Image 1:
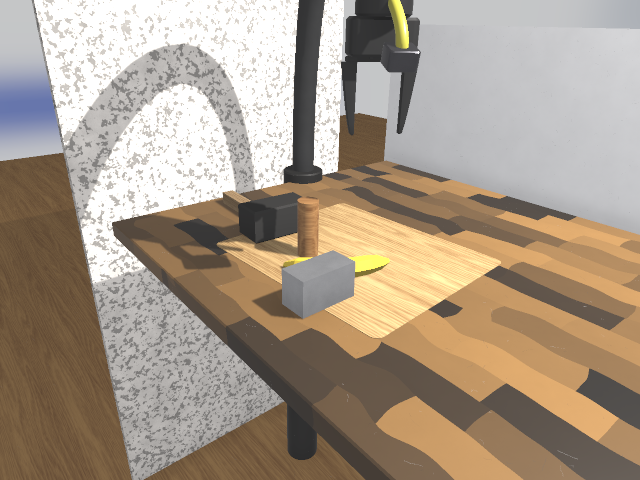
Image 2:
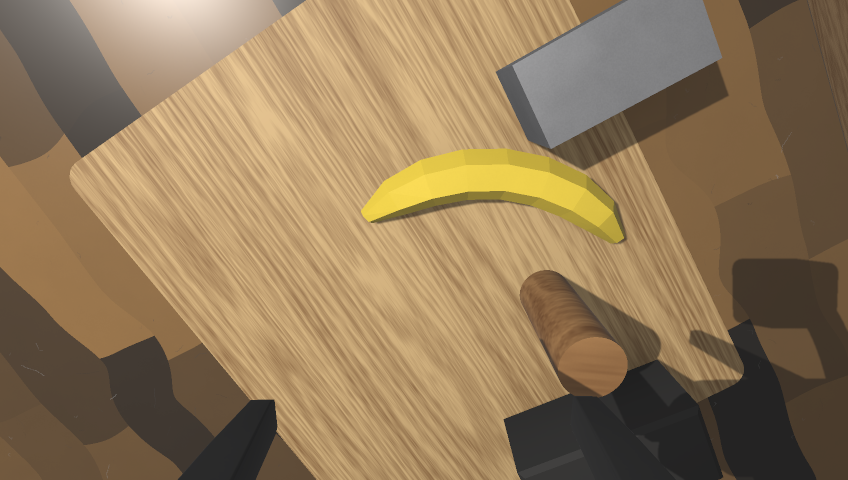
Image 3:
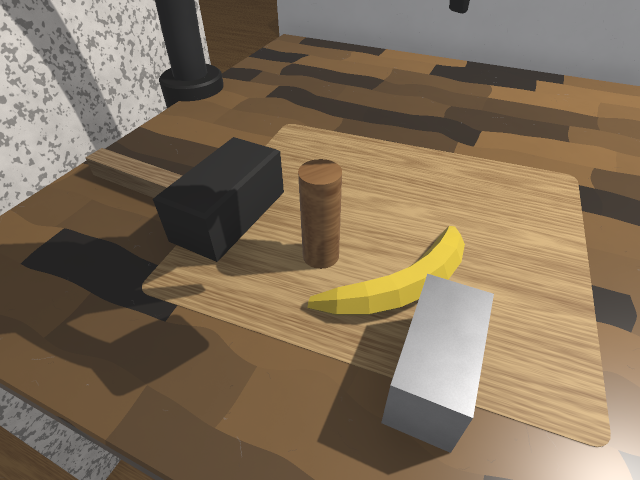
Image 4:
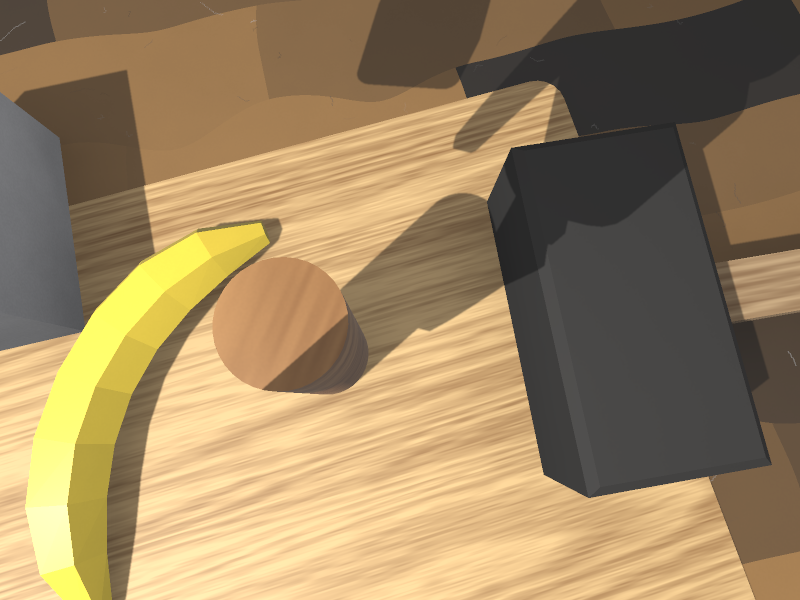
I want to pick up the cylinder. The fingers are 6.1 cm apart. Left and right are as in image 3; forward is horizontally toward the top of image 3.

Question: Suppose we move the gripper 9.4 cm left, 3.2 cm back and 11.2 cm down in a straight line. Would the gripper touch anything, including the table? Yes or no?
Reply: No
